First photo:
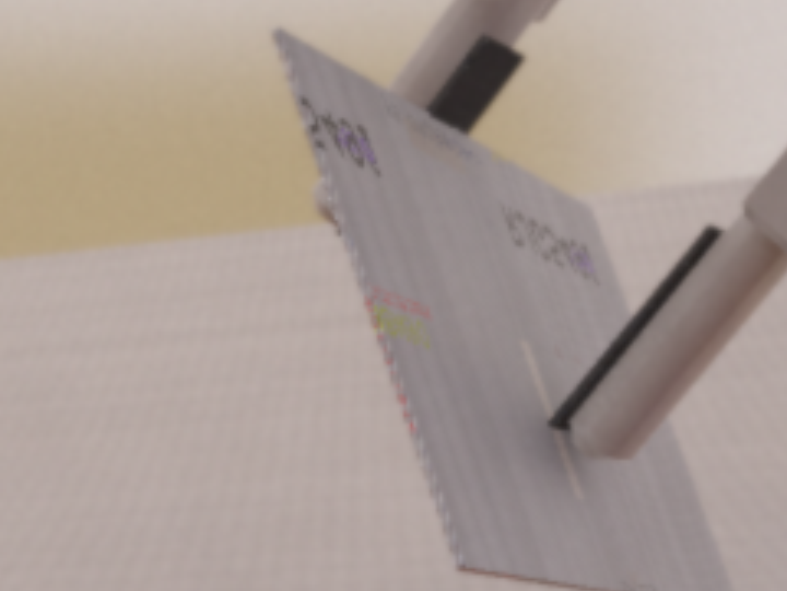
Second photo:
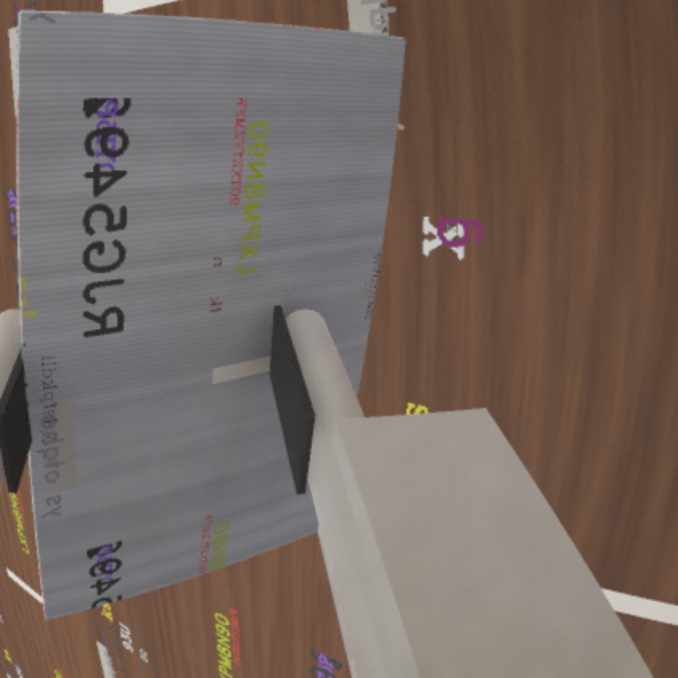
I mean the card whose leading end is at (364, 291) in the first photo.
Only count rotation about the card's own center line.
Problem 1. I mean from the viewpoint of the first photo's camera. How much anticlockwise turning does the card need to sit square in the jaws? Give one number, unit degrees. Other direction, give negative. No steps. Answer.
27
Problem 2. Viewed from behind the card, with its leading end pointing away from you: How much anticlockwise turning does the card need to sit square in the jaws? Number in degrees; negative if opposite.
-27
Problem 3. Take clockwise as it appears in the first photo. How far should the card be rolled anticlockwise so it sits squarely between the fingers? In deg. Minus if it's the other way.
27
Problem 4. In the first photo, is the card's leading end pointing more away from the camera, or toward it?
toward
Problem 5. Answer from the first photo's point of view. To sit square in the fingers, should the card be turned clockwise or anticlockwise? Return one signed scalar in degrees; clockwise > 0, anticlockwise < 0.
-27
